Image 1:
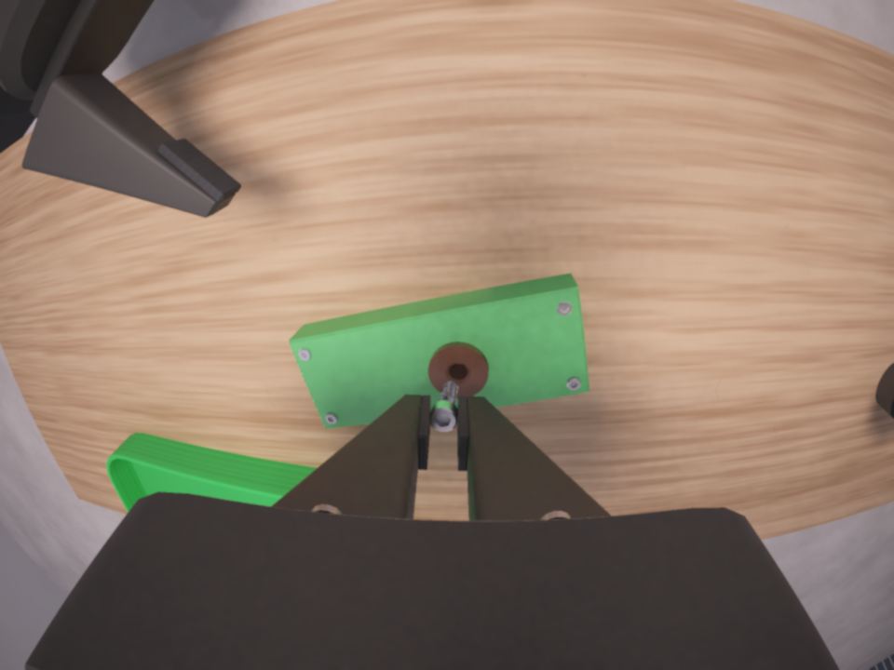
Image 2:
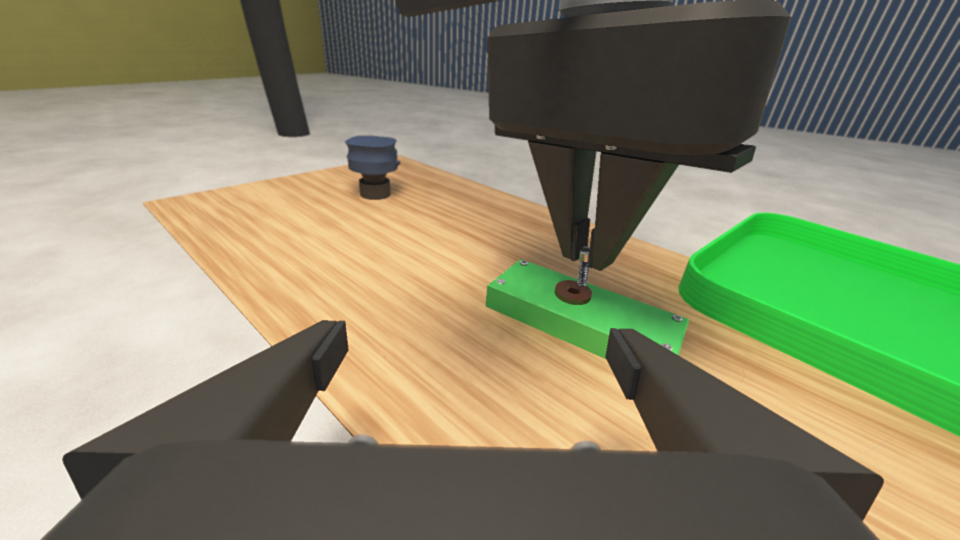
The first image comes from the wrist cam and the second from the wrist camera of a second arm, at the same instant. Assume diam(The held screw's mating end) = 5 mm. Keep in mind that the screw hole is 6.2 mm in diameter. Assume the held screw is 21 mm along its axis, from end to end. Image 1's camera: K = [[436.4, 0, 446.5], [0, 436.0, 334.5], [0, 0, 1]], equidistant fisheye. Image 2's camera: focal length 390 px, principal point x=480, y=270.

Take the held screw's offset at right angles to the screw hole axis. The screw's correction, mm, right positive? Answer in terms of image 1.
2 mm
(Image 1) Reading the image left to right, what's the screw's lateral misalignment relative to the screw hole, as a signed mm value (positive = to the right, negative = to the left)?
-2 mm
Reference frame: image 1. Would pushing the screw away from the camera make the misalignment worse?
Yes
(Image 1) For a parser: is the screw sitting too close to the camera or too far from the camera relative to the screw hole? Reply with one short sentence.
It is too far from the camera.
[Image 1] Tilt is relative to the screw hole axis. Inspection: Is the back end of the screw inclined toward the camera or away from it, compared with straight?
The back end is inclined 6° toward the camera.
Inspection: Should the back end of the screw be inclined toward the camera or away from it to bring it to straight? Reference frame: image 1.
The back end should be inclined 6° away from the camera.
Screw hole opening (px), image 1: x=458, y=373
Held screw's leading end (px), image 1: x=450, y=387
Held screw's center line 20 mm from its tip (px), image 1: x=443, y=418
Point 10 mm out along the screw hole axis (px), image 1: x=455, y=389
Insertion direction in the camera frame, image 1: [0.10, -0.42, 0.90]
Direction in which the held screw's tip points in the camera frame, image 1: [0.10, -0.32, 0.94]
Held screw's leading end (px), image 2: x=581, y=283
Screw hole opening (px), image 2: x=573, y=289
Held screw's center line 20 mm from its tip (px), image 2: x=587, y=251
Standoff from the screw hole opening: 4 mm
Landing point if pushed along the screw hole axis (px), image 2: x=580, y=289
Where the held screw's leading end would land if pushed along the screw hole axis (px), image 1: x=451, y=381
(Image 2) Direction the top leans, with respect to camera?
Toward the camera.
